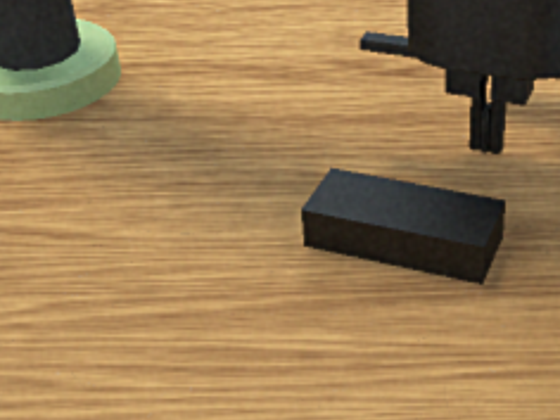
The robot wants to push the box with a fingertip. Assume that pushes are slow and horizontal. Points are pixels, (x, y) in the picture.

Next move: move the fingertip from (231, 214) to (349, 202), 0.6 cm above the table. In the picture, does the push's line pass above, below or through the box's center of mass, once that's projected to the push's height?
Above it

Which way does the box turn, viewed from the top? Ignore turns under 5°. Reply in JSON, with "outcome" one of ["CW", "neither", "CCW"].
{"outcome": "CW"}
